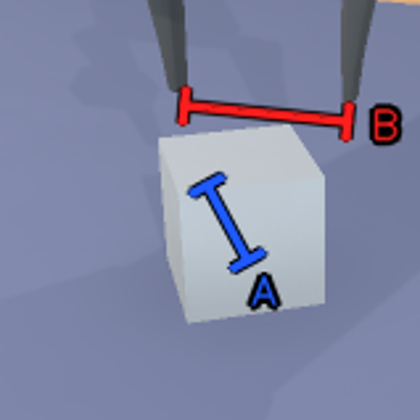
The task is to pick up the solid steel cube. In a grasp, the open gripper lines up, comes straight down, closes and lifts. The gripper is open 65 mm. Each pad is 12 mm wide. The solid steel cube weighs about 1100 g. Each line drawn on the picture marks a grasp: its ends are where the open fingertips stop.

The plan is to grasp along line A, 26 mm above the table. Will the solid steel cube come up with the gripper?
Yes
